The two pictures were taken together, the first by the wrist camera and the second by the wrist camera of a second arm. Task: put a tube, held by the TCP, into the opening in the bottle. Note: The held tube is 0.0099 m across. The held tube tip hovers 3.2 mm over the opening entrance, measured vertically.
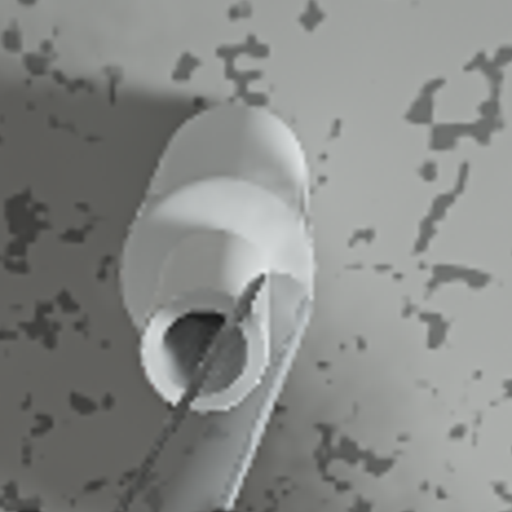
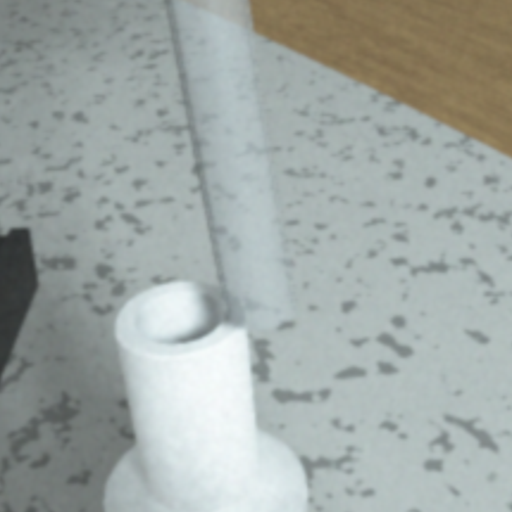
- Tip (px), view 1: (274, 307)
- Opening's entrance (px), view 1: (203, 353)
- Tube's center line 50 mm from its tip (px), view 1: (188, 480)
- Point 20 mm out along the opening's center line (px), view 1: (193, 411)
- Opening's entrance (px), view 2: (179, 316)
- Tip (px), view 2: (262, 312)
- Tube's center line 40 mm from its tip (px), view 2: (210, 23)
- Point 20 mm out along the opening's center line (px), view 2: (162, 193)
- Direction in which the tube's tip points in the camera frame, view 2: [0.14, 0.89, 0.44]
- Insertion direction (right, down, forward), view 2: [0.04, 0.83, 0.55]
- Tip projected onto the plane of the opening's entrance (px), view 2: (263, 330)
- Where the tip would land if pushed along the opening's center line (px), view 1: (274, 299)
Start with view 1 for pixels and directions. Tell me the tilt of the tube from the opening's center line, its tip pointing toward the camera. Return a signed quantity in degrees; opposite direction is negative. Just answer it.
1
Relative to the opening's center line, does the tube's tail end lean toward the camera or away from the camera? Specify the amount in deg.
Away, 1°
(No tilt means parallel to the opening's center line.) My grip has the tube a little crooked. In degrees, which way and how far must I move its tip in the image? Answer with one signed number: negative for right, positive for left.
9°
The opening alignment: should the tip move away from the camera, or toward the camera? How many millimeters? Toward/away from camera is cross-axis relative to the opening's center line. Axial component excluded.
Away, 8.7 mm
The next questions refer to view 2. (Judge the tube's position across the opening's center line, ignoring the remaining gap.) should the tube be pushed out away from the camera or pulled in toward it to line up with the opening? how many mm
pushed out away from the camera, 5.5 mm
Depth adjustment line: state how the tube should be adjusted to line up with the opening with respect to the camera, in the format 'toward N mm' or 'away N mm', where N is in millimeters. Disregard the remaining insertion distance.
away 5.5 mm
